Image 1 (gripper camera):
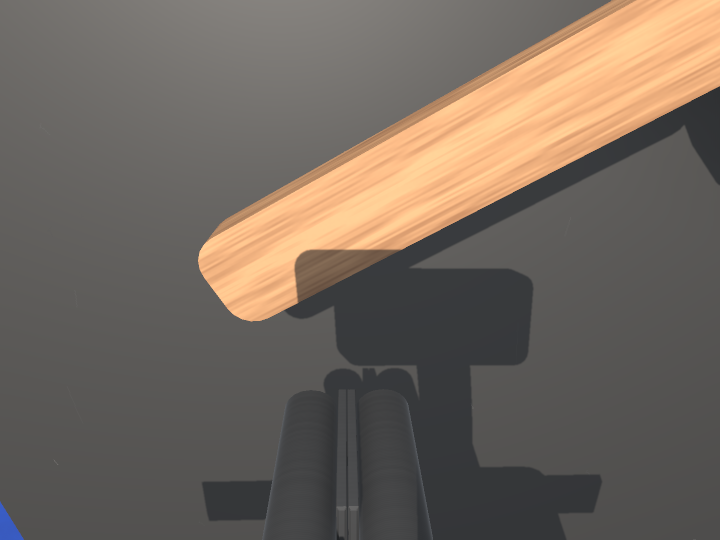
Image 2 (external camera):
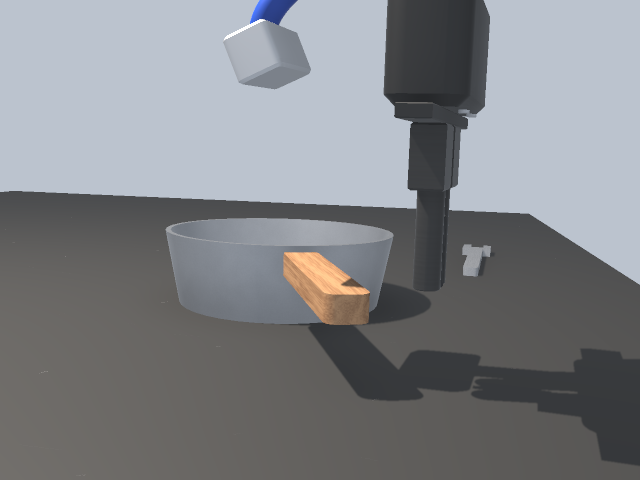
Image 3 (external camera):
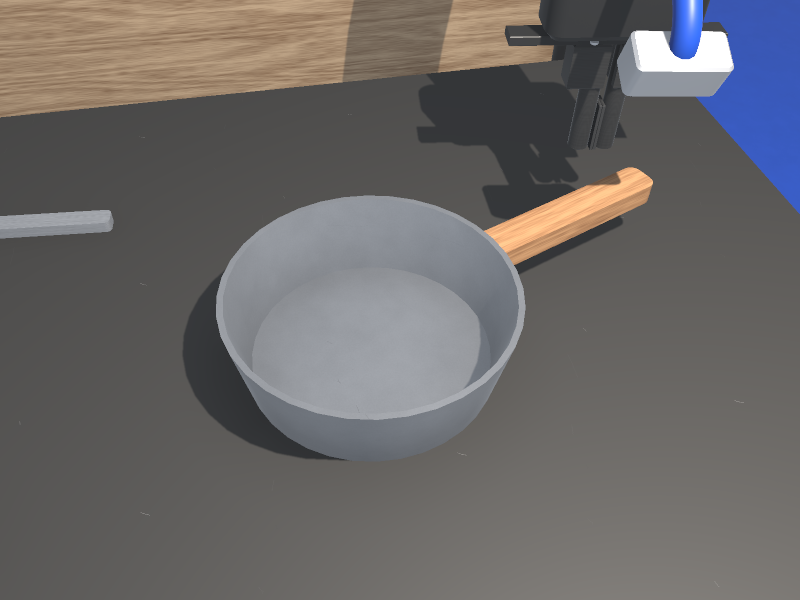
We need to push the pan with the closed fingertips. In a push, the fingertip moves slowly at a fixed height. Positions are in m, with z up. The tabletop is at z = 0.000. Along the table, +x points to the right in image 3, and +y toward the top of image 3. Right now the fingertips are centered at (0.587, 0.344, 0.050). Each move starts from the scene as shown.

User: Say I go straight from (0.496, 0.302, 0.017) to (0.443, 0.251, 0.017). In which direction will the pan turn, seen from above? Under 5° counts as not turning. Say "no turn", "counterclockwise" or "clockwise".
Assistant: counterclockwise

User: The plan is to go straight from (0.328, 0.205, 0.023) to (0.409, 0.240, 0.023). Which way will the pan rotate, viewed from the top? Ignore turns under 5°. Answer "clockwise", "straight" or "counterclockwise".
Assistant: clockwise

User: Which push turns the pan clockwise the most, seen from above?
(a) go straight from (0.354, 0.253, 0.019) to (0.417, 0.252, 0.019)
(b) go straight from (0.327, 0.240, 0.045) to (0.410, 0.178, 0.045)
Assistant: (a)
